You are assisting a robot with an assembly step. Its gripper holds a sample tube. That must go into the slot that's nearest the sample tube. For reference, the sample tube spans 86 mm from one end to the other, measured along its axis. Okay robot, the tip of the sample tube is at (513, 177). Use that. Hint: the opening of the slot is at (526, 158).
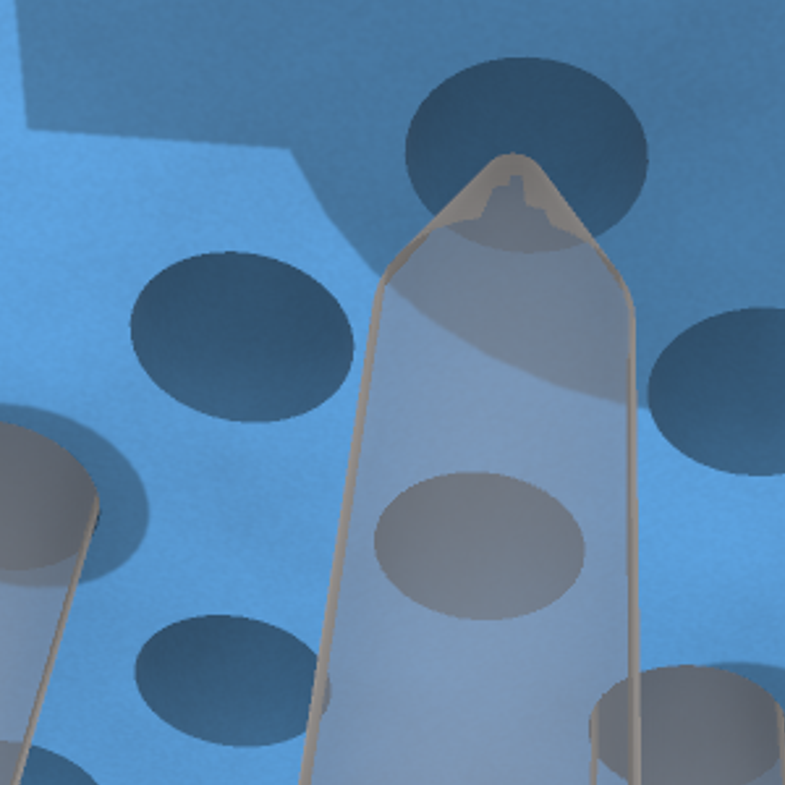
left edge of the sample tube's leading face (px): (483, 175)
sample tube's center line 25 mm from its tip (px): (500, 369)
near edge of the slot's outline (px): (533, 57)

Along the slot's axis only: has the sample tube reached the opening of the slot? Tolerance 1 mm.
no
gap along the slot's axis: 3.0 mm
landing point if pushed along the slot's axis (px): (515, 157)
